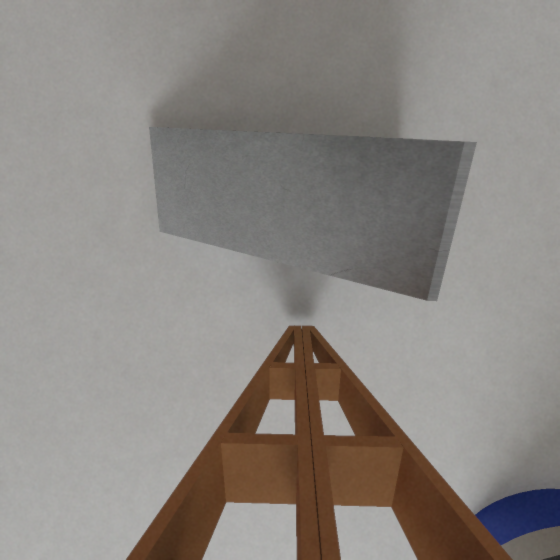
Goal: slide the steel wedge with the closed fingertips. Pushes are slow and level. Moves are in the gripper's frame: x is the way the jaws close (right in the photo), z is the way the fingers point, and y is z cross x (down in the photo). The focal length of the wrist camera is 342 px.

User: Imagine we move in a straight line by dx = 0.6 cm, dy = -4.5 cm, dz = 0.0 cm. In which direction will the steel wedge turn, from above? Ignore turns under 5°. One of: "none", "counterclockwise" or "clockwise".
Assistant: counterclockwise

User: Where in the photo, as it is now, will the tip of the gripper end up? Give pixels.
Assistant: [326, 195]

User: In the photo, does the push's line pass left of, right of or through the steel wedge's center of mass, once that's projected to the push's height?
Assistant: Right of it
